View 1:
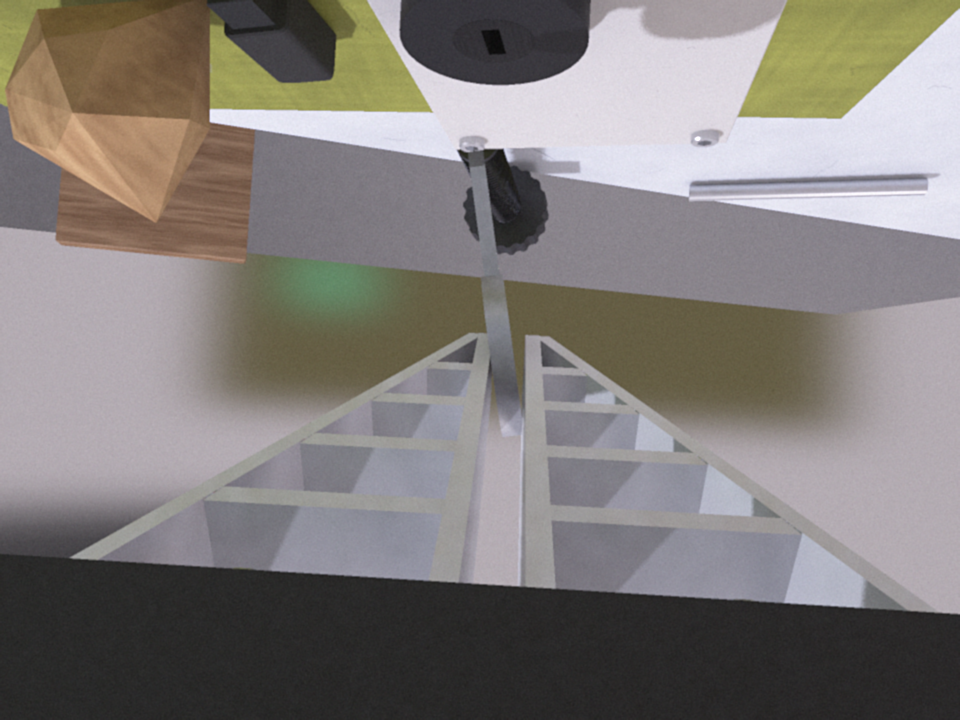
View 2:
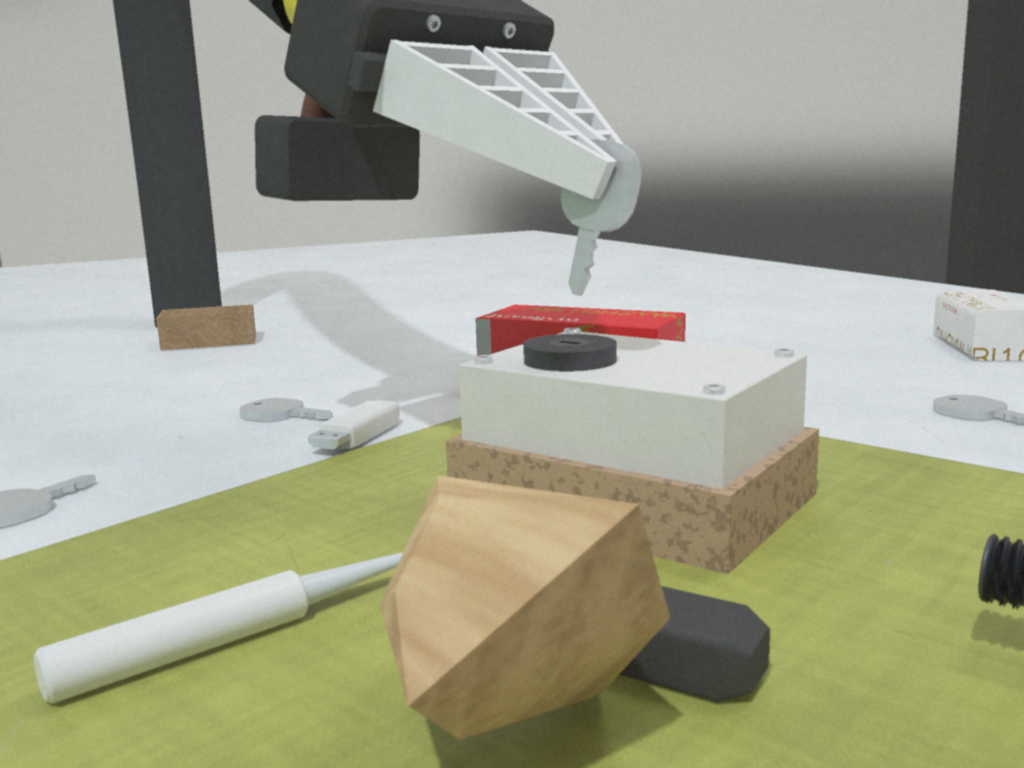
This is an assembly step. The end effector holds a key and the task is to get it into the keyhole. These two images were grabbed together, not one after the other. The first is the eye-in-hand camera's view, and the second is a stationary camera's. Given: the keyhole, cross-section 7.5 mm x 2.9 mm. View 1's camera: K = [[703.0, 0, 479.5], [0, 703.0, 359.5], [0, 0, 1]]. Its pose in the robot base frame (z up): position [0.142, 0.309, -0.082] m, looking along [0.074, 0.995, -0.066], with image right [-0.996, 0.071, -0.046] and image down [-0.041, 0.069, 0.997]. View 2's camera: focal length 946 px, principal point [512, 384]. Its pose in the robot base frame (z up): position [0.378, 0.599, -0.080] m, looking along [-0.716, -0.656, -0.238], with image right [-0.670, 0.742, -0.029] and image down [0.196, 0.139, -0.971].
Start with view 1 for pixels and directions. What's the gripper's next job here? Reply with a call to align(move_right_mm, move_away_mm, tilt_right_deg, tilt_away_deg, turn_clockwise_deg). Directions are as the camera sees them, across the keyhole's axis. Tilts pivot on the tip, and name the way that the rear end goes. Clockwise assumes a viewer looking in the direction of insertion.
align(2.1, -5.4, -10, -7, -8)
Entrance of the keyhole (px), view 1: [493, 42]
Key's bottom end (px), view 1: [475, 152]
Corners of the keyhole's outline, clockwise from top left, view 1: [480, 30], [499, 29], [506, 53], [489, 54]
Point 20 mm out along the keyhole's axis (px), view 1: [488, 167]
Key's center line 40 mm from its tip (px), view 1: [508, 394]
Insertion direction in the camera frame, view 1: [0.05, -1.00, 0.07]
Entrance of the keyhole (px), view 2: [569, 342]
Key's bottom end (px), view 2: [577, 295]
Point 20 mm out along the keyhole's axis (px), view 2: [568, 279]
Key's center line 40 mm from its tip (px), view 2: [604, 163]
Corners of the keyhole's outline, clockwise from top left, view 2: [557, 342], [562, 340], [582, 342], [577, 344]
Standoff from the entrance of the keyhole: 15.8 mm
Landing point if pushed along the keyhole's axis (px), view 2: [577, 345]
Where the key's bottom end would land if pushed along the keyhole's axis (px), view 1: [480, 58]
